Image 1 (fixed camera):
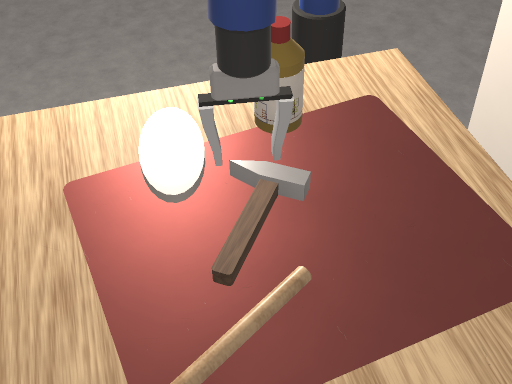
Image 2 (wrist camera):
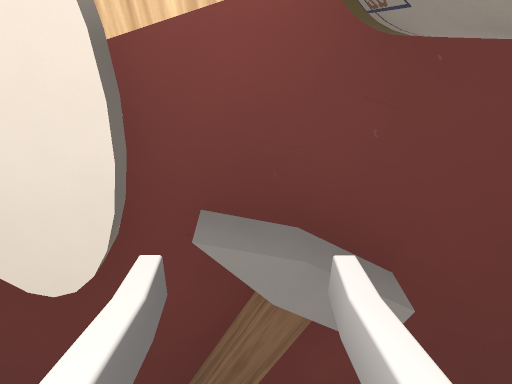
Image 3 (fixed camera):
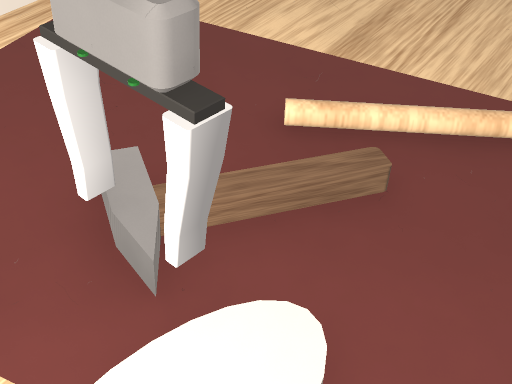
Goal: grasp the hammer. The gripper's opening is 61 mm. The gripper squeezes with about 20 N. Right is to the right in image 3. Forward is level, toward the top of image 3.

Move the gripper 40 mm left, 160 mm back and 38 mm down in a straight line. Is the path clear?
No
